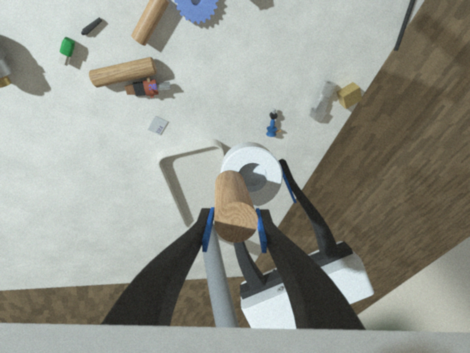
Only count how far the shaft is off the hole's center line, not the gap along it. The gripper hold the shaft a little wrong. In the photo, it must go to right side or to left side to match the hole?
Right side

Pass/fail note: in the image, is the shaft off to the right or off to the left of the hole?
Off to the left

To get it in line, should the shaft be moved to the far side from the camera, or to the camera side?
To the camera side, 2.3 mm.

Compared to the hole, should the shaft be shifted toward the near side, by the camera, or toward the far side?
Toward the near side, 2.3 mm.

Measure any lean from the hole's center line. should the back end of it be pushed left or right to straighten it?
left
